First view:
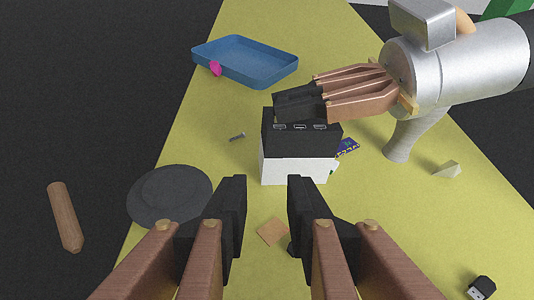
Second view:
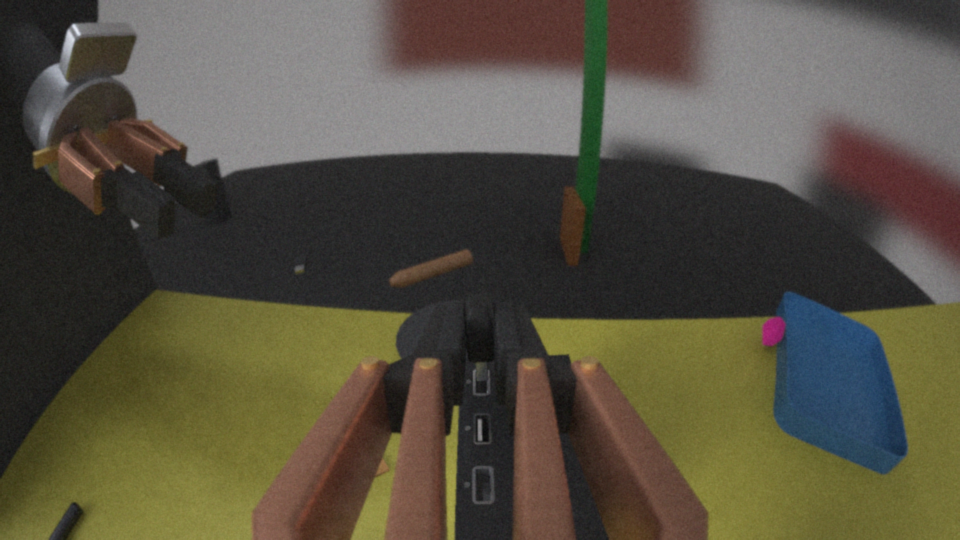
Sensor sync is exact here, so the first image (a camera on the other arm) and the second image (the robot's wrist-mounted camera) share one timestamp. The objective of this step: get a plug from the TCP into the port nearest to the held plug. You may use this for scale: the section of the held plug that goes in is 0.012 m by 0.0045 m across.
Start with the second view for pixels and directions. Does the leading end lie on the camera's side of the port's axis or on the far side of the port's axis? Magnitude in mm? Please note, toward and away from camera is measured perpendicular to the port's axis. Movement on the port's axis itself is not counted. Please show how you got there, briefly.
The second view: leading end at (482, 370), port at (481, 381)
The first view: leading end at (279, 121), port at (279, 126)
Let g be the gap along the axis, d the offset away from the second view's camera, and s the offset to the right in the second view
s ≈ 0.5 mm
In the second view it looks 4.7 mm out along the axis: 0.65 g + 0.76 d = 4.7
In the first view it looks 4.9 mm out along the axis: 0.8 g - 0.13 d + 0.59 s = 4.9
Solving: g = 5.9 mm, d = 1.1 mm
So: far side, 1.1 mm
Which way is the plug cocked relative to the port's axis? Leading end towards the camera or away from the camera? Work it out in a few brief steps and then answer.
If it were straight, the plug would be seen about 42° from end-on
It's seen about 45° from end-on
Its back end leans 45 - 42 = 3° away from the camera, so its leading end points towards the camera
So: towards
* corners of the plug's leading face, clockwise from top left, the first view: (273, 120), (284, 120), (284, 123), (274, 123)
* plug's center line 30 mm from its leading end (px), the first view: (281, 99)
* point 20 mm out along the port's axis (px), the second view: (481, 347)
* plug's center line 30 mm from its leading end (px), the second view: (478, 311)
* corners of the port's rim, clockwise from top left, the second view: (475, 371), (487, 370), (487, 393), (475, 393)
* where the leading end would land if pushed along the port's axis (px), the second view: (482, 380)
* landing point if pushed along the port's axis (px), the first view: (278, 126)
